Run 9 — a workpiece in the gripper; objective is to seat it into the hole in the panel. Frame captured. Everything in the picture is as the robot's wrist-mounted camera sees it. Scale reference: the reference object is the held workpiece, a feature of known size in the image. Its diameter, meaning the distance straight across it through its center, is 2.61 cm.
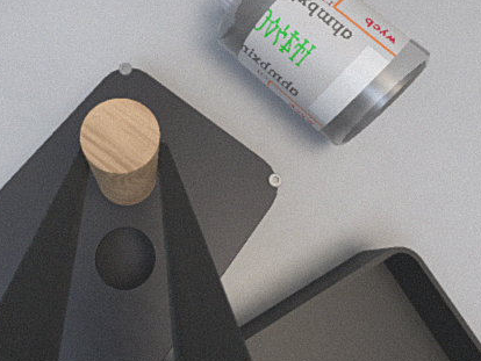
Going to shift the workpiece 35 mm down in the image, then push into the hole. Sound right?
Yes. It's already straight, so go ahead.
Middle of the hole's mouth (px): (125, 257)
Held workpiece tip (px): (127, 176)
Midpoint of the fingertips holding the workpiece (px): (124, 147)
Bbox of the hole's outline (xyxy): [95, 226, 155, 290]
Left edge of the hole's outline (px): (95, 257)
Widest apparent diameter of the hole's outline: 64 px
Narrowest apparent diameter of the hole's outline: 60 px
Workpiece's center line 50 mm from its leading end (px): (121, 141)
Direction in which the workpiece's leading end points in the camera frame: [-0.04, 0.36, 0.93]
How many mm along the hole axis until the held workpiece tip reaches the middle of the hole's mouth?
Can't tell exactly when looking along the axis: probably 0 to 12 mm. A look from the side would help.
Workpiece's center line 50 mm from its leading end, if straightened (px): (119, 145)
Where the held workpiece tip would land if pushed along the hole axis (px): (127, 179)
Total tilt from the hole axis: 2°
